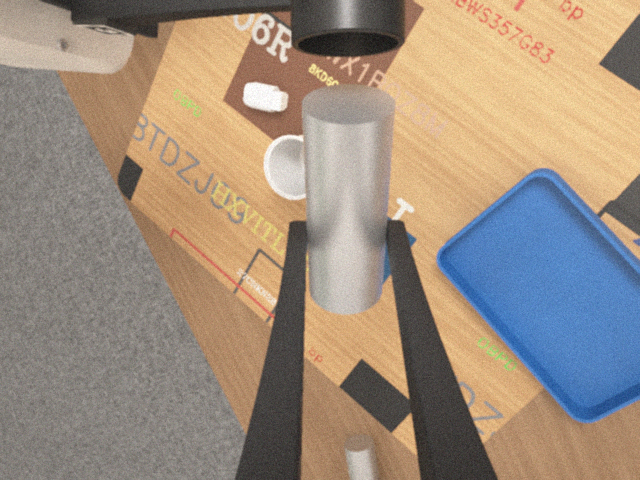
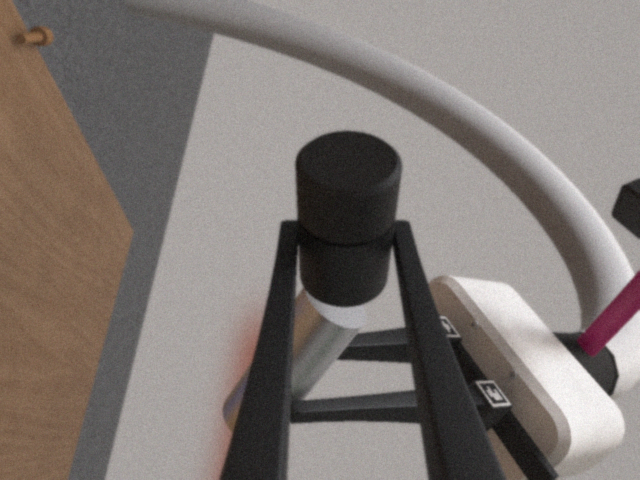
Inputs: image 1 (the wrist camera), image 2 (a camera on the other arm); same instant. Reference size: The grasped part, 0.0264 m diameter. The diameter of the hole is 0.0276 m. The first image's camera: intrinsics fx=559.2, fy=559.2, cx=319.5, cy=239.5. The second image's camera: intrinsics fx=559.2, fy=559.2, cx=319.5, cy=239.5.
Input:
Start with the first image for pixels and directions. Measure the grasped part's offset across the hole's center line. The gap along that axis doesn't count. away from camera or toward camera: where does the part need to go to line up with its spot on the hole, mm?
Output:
toward camera, 2 mm
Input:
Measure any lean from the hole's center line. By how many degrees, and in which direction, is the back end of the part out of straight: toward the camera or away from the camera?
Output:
33°, away from the camera
